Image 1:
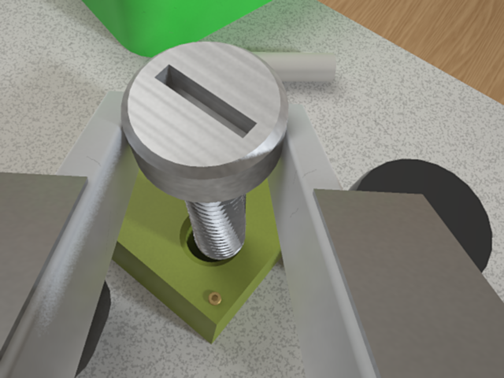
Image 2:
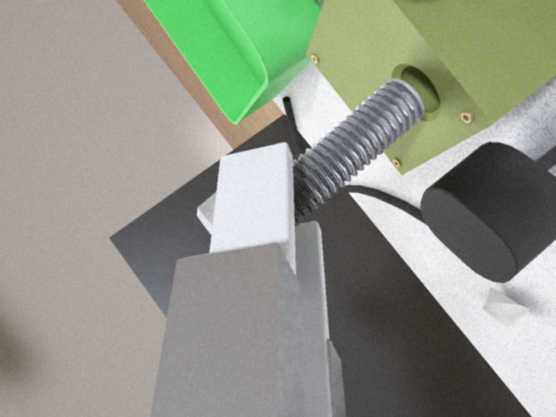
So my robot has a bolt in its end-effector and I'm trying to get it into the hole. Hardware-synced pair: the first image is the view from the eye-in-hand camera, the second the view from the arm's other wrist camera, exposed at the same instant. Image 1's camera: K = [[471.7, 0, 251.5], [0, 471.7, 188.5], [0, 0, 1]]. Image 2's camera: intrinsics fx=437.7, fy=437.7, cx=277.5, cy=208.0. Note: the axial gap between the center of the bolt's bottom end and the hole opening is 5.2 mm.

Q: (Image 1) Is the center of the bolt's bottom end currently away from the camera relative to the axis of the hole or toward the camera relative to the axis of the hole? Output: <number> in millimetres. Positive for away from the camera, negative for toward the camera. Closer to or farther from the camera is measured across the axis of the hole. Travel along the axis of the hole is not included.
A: -1.7
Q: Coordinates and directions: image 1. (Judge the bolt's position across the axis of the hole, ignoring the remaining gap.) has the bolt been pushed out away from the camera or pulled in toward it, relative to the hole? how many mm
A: pulled in toward the camera, 1.7 mm
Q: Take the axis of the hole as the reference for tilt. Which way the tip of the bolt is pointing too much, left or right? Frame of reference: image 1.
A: It points too much to the right.
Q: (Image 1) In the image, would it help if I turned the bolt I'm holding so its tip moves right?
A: No
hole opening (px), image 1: (211, 235)
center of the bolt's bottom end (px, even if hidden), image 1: (220, 236)
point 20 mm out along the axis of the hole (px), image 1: (214, 211)
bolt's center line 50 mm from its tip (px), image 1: (211, 157)
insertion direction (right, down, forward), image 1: [-0.12, 0.43, 0.89]
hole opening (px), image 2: (414, 93)
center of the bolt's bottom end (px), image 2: (406, 98)
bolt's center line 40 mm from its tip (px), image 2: (308, 182)
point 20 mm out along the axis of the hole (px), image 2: (366, 129)
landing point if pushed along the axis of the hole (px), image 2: (419, 89)
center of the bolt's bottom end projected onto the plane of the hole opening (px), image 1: (219, 241)
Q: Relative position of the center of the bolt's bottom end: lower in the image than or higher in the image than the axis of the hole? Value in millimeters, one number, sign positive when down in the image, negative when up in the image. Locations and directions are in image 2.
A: -0.3
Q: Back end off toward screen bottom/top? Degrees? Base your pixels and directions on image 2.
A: Toward screen bottom, 4°
